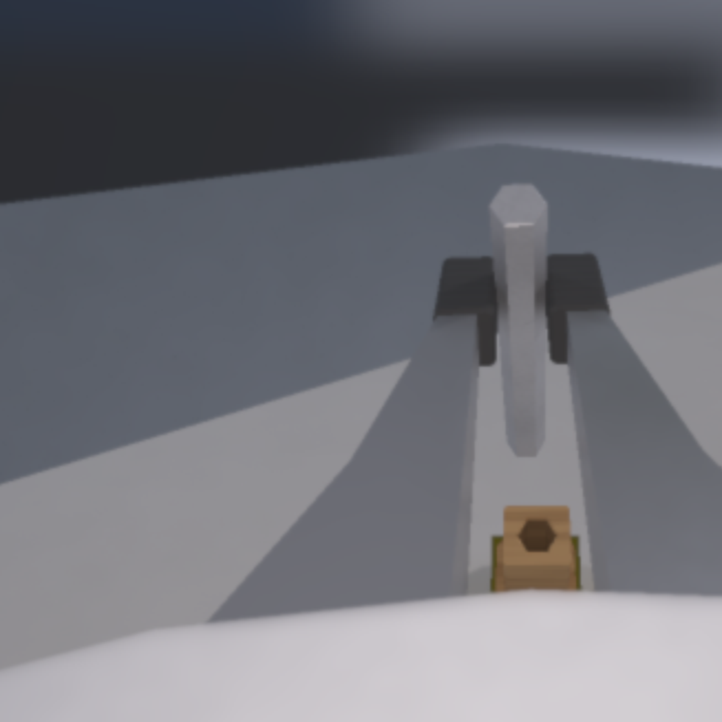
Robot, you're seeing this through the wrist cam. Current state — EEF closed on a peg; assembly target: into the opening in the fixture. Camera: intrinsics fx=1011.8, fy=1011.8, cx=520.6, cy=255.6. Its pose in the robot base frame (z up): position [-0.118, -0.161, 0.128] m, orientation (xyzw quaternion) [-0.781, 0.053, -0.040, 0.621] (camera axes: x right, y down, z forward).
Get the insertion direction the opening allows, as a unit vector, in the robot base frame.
[0.09, 0.65, -0.76]
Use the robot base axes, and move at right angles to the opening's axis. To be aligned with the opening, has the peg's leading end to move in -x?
no
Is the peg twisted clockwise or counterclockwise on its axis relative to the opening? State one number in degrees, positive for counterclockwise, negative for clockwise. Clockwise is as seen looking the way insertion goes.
1
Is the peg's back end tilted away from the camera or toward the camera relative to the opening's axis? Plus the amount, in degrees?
toward, 4°
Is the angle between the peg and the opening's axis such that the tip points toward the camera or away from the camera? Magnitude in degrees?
away, 4°
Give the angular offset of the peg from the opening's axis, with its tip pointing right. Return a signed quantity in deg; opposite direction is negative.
1
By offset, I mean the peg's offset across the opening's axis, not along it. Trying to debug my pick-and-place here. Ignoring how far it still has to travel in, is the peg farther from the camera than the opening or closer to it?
Farther
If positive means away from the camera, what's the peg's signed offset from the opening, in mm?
+7 mm
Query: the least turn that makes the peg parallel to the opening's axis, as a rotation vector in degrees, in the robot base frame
[-4, 1, 1]
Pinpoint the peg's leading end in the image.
(525,441)
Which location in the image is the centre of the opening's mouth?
(537,535)
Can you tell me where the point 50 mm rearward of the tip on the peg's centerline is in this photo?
(521,308)
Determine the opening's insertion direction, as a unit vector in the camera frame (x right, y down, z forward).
[0.00, 0.59, 0.81]
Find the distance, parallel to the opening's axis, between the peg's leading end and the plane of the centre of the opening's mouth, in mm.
29 mm
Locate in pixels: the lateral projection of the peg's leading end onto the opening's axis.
(538,476)
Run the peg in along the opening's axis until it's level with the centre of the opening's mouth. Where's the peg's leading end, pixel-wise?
(525,502)
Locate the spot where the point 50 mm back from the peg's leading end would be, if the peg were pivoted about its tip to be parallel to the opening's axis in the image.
(526,289)
